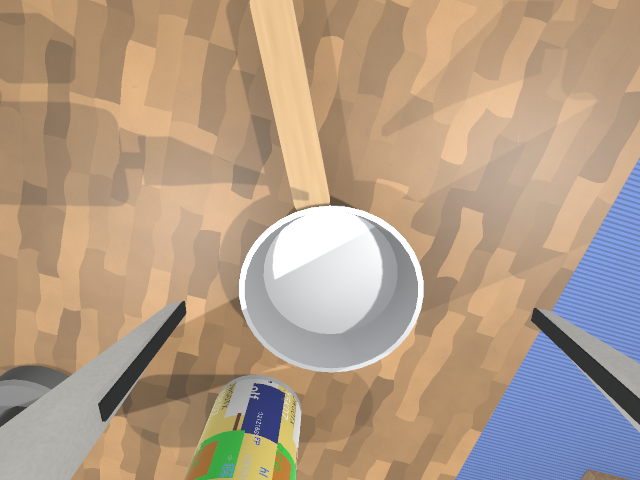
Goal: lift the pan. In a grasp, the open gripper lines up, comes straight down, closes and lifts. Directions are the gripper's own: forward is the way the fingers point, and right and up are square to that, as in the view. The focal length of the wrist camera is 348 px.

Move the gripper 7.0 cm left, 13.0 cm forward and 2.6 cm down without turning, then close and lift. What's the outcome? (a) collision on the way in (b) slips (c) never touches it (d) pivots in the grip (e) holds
d

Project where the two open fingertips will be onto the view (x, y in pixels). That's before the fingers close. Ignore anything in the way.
(161, 243) and (311, 246)

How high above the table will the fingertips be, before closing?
1.6 cm

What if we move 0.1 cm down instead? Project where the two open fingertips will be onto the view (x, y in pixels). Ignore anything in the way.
(186, 309) and (531, 316)

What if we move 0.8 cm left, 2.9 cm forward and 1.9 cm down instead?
(199, 312) and (461, 317)
